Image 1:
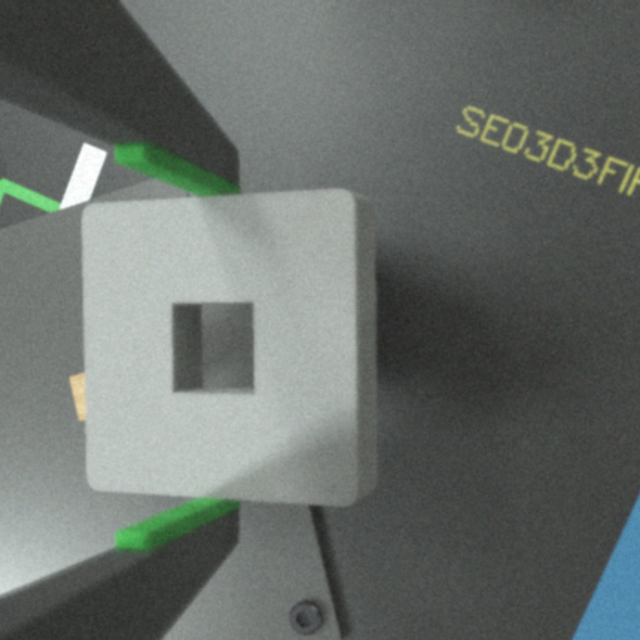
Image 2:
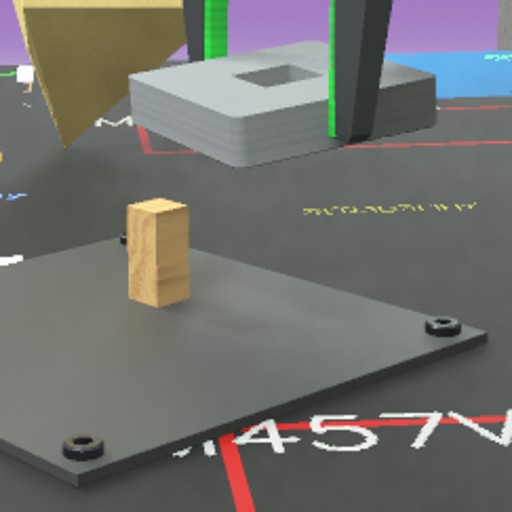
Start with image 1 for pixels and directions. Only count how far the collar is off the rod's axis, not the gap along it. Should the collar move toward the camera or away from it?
away

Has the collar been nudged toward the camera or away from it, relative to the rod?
Toward it

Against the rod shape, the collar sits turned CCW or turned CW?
CW

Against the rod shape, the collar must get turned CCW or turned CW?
CCW

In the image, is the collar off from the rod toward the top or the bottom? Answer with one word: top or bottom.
top

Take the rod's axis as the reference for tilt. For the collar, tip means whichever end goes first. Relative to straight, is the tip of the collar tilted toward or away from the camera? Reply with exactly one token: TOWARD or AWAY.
TOWARD
